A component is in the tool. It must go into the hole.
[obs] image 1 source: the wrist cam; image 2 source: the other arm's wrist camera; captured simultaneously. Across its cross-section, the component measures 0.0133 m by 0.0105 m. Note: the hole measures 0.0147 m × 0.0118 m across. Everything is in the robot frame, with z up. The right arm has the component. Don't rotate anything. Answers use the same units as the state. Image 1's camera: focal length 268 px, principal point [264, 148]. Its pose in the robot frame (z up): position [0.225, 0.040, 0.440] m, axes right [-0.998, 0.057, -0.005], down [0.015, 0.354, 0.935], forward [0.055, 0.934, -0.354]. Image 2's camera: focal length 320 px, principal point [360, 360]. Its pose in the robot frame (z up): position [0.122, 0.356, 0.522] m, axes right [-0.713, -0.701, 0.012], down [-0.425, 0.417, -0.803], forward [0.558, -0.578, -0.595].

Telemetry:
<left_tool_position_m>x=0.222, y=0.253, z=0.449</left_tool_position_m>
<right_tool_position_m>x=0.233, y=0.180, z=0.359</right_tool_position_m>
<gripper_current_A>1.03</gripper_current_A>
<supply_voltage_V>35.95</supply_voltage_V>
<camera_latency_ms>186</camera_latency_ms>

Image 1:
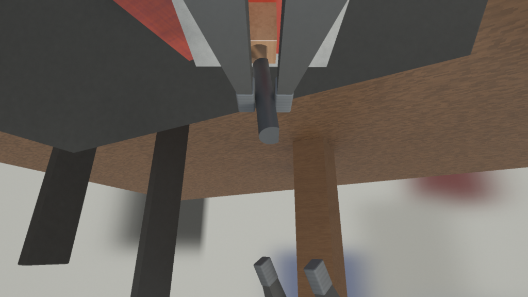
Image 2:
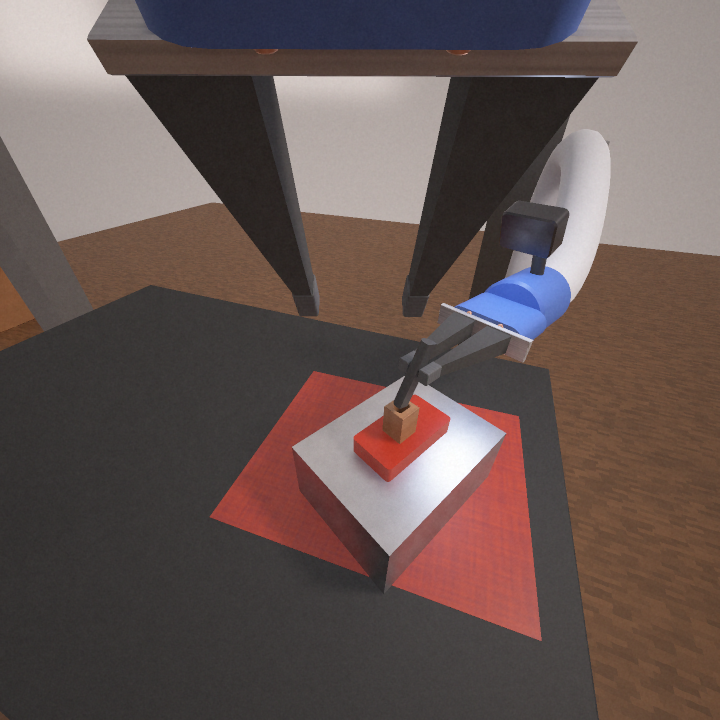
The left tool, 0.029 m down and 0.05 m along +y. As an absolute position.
x=0.222, y=0.303, z=0.420
